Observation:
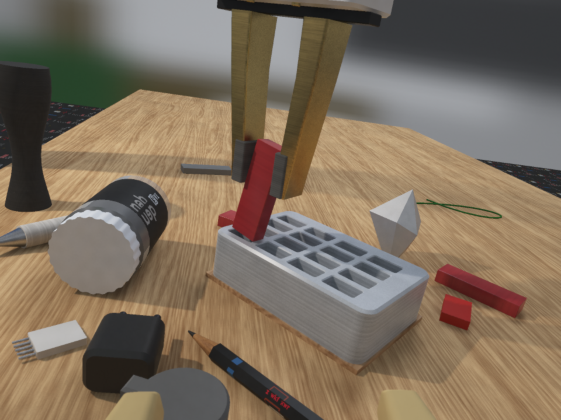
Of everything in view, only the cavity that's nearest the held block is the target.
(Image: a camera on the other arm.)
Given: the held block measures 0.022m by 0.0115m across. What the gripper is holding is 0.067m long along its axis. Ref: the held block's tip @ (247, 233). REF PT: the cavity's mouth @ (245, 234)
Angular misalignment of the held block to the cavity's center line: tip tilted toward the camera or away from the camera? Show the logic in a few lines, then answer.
If it were straight, the held block would be seen about 67° from end-on
It's seen about 64° from end-on
Its tail end leans 67 - 64 = 3° toward the camera, so its tip points away from the camera
=> Away
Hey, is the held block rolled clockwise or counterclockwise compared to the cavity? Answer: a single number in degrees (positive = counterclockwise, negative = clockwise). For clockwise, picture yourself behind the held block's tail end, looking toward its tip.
+2
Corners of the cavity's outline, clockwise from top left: (227, 230), (240, 226), (262, 238), (250, 242)
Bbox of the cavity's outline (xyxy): [227, 226, 262, 242]
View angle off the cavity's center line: 66°
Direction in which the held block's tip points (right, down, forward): [-0.29, 0.88, 0.37]
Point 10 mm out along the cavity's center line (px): (246, 221)
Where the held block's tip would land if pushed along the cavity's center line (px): (247, 235)
